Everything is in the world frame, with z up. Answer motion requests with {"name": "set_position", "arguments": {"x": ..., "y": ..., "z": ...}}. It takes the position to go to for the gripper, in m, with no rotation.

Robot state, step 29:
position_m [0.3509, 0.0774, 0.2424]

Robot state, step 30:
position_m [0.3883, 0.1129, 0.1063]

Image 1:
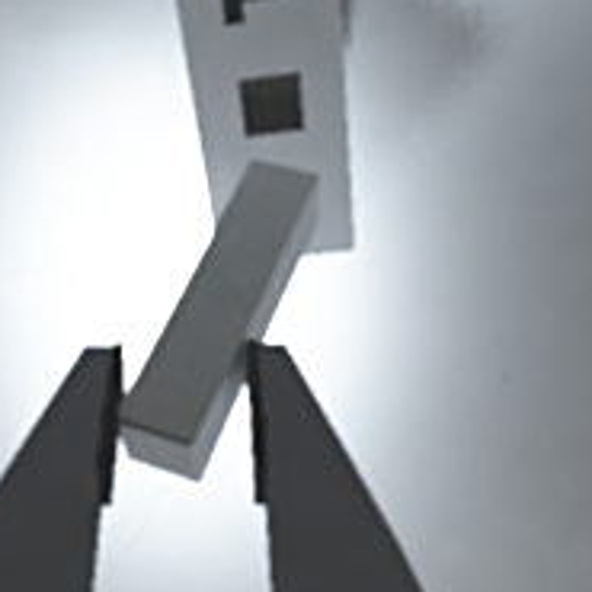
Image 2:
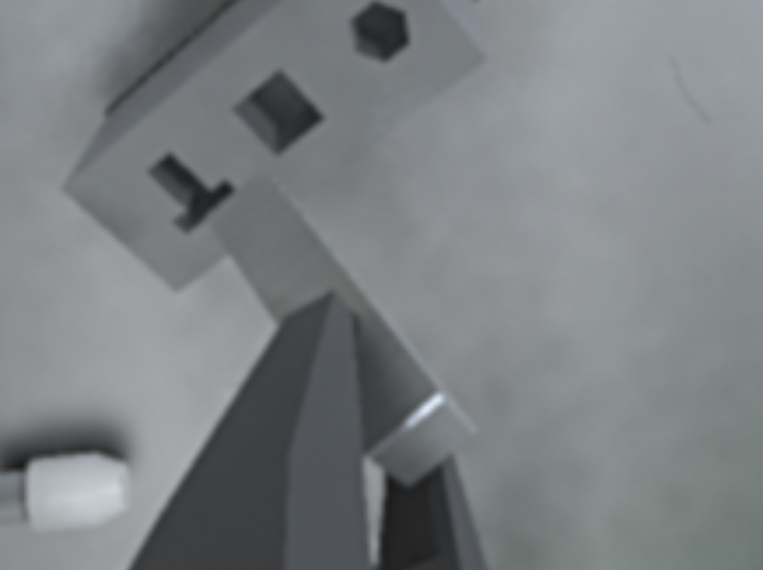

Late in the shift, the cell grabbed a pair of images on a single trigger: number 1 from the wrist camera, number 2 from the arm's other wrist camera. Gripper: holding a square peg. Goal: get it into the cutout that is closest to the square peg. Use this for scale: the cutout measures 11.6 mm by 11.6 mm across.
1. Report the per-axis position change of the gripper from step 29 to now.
[0.0374, 0.0355, -0.1361]
